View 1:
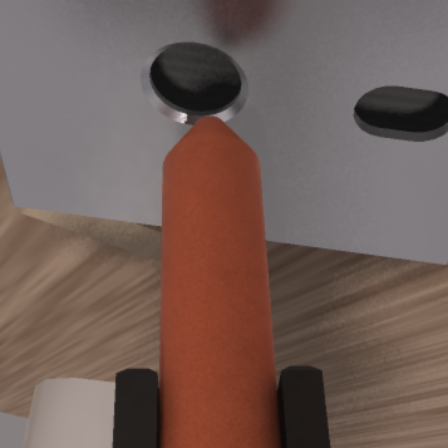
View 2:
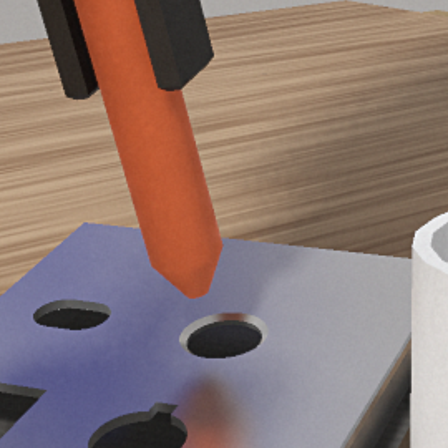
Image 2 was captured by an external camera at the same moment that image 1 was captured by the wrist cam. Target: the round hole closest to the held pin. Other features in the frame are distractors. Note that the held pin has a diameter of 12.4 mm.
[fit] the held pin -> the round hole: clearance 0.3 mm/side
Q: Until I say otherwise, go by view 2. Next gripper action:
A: Swing the held pin's tail end 7.6° right and 3.4° closer to the camera, pivoting on its tip. Shift the held pin 3.5 mm right. Then guide it straight in.

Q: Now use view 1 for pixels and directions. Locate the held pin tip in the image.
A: (210,126)

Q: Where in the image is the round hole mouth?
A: (194,86)

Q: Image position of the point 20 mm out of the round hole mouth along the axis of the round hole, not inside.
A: (173,197)

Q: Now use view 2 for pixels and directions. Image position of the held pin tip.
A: (197,292)

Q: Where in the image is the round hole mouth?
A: (223,334)

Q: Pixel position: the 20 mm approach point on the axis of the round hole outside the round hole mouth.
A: (211,230)

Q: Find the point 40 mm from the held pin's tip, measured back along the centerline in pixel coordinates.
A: (135,71)

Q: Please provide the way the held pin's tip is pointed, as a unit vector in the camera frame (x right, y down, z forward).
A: [0.20, 0.90, 0.38]

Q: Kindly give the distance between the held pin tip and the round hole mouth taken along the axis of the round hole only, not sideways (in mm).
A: 8.7 mm

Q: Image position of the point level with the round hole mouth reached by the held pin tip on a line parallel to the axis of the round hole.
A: (203,337)

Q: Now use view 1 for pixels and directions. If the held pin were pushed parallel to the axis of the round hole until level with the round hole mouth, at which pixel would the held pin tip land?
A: (217,81)

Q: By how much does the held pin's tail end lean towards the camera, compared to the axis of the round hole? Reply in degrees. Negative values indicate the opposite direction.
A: 1.4

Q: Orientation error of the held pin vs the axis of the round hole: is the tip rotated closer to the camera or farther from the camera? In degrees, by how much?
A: Farther, 1.4°
